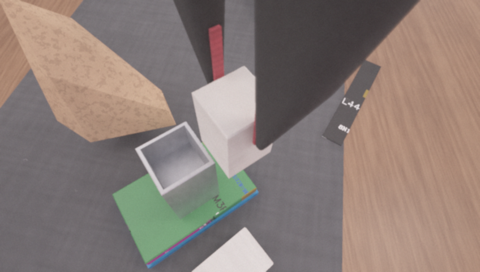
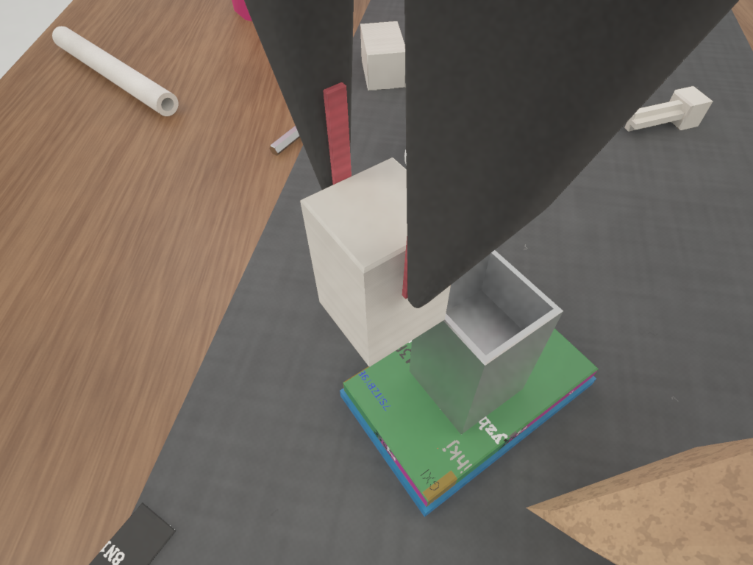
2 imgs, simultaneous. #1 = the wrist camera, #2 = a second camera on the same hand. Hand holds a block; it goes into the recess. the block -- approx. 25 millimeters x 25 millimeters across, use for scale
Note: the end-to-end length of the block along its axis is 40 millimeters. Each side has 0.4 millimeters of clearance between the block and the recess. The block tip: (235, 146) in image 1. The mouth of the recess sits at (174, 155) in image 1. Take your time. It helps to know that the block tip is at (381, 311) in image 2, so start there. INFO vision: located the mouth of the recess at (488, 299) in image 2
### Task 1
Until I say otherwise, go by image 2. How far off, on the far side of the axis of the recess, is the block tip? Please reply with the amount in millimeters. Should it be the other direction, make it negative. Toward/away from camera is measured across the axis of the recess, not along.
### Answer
-10.2
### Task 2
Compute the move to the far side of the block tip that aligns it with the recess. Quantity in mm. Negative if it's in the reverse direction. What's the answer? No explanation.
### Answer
10.2
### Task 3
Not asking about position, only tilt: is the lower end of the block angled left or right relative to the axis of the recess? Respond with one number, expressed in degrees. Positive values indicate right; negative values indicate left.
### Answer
0
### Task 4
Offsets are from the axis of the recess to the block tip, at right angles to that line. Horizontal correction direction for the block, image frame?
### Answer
right
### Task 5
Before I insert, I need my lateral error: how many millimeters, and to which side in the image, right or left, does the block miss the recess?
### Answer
29.3 mm, left
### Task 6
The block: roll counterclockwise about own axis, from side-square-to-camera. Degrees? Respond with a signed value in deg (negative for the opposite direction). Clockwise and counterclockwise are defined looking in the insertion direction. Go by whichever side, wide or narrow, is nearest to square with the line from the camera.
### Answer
34
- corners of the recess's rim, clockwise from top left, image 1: (139, 149), (184, 125), (209, 161), (163, 189)
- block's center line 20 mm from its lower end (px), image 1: (236, 126)
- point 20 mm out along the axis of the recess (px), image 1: (165, 136)
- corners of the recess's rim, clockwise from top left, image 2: (425, 291), (491, 252), (553, 308), (485, 355)
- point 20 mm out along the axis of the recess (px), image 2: (501, 254)
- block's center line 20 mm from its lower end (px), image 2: (380, 266)
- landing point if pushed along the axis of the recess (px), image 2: (381, 314)
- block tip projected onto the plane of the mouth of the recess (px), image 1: (235, 147)
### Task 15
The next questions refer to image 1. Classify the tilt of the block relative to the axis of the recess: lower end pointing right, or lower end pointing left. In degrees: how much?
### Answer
0°
